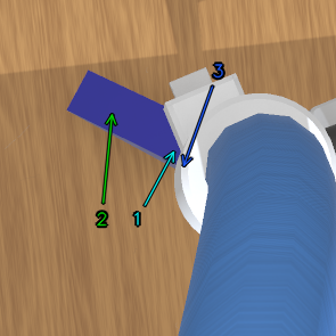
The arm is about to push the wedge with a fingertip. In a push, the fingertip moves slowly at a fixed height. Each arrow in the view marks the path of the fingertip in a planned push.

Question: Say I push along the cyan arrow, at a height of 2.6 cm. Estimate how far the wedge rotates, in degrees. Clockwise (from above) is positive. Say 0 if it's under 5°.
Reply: -16

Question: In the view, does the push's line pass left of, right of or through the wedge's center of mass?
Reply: Right of it

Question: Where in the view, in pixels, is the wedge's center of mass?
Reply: [148, 126]

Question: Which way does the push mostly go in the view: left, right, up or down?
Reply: up
